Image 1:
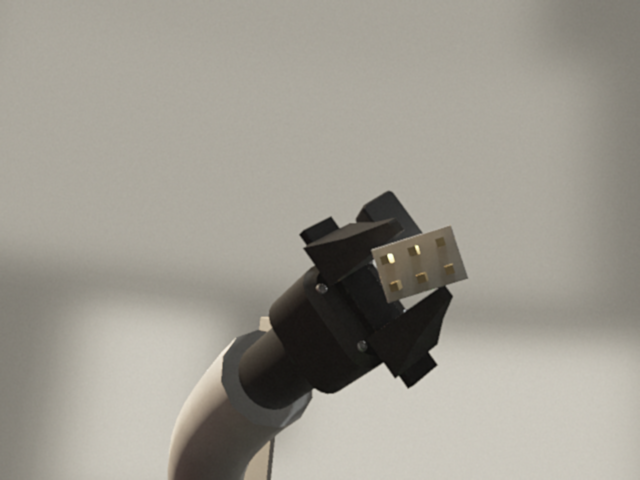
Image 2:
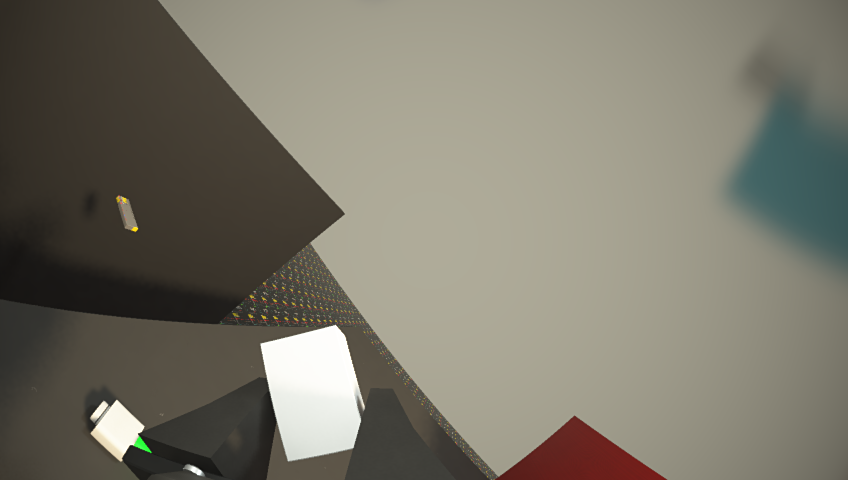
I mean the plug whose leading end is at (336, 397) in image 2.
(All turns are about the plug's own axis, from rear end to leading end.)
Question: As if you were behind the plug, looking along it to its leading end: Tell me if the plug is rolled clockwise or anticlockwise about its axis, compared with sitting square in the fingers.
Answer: anticlockwise
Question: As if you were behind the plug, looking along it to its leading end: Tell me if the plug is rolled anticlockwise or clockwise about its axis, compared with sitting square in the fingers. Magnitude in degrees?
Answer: 18° anticlockwise
